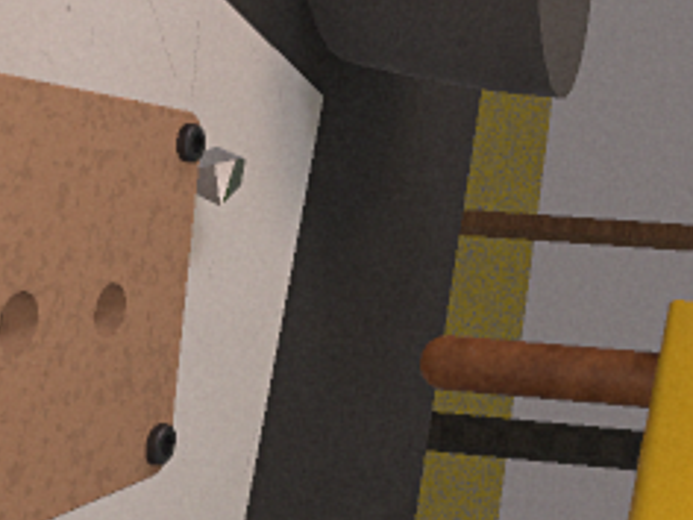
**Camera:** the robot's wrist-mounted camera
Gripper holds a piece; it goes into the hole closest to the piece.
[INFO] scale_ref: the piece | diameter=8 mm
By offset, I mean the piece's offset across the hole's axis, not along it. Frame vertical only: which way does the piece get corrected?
Toward the top
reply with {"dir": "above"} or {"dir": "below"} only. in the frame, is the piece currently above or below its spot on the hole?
{"dir": "below"}
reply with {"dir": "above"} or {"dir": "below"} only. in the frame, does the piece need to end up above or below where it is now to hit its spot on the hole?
{"dir": "above"}
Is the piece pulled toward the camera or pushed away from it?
pushed
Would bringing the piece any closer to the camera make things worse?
No
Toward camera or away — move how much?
1.9 mm toward the camera.
